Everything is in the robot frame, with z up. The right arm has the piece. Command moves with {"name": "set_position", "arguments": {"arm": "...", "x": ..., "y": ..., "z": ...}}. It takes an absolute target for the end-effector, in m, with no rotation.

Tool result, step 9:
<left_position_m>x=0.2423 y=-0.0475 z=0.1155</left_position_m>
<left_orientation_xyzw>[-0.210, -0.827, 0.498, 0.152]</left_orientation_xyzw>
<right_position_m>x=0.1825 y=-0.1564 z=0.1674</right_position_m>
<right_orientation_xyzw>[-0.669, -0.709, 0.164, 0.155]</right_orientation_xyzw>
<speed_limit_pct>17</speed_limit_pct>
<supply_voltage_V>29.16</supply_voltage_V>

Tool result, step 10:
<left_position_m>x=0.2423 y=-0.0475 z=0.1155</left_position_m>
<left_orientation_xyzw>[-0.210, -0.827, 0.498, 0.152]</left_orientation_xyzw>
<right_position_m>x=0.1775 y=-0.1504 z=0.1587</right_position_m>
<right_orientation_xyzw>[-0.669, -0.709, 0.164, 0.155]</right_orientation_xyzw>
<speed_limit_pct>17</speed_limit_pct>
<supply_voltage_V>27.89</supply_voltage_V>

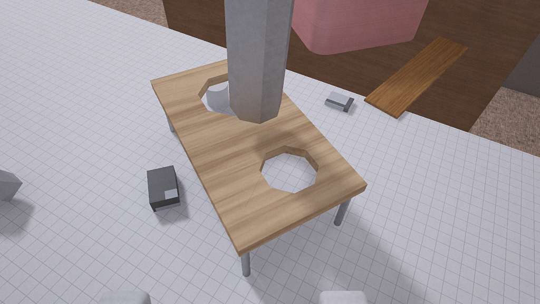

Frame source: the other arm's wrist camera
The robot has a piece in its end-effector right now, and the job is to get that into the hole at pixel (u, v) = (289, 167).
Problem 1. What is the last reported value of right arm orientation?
[-0.669, -0.709, 0.164, 0.155]

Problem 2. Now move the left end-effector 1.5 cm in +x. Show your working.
Now at x=0.2423 y=-0.0475 z=0.1155
Move by x=0.0150 y=0.0000 z=0.0000
x: 0.2423 + 0.0150 = 0.2573
y: -0.0475 + 0.0000 = -0.0475
z: 0.1155 + 0.0000 = 0.1155
=> {"name": "set_position", "arguments": {"arm": "left", "x": 0.2573, "y": -0.0475, "z": 0.1155}}

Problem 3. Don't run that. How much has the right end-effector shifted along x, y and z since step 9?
x=-0.0050 y=0.0060 z=-0.0087
